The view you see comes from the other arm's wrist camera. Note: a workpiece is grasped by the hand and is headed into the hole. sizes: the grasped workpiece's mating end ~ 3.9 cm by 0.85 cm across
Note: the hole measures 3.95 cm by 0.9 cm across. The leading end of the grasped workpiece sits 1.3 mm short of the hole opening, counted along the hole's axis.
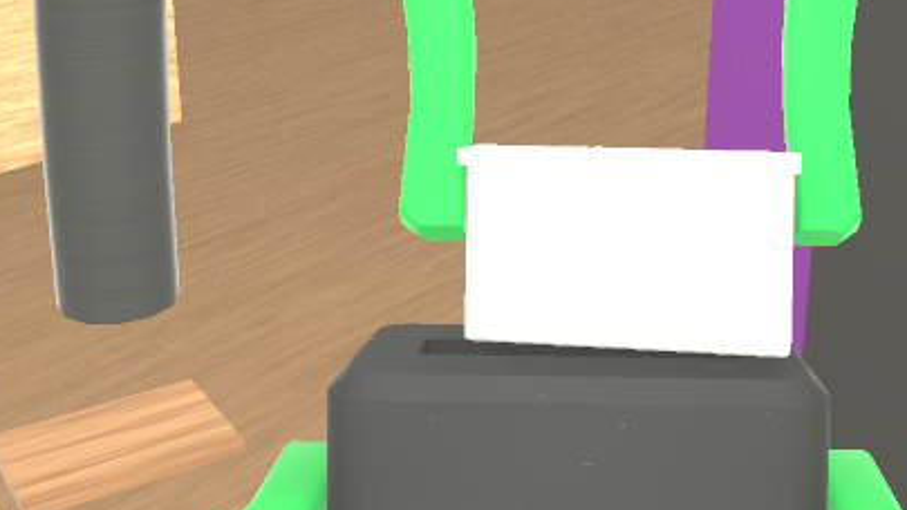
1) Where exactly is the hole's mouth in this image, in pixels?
[581, 348]
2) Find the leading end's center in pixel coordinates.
[627, 341]
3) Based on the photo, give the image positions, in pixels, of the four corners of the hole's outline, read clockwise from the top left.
[425, 338], [738, 343], [747, 359], [416, 354]
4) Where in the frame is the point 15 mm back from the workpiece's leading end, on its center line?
[629, 219]
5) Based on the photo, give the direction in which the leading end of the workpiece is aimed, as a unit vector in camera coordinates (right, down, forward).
[-0.01, 1.00, 0.05]
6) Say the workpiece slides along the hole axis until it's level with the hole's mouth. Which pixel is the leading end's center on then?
[627, 352]
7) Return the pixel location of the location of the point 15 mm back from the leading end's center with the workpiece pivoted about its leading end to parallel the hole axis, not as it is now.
[629, 219]
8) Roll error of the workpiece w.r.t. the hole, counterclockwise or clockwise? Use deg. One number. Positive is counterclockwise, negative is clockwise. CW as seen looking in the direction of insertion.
-11
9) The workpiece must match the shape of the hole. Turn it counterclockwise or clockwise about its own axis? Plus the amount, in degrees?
counterclockwise, 11°
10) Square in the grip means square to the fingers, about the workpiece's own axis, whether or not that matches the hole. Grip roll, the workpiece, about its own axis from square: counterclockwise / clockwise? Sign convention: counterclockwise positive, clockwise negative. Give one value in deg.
-11
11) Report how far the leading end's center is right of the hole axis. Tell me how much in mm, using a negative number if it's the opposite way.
+5.6
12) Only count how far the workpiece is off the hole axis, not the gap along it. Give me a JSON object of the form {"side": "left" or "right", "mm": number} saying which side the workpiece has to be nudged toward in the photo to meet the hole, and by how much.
{"side": "left", "mm": 5.6}
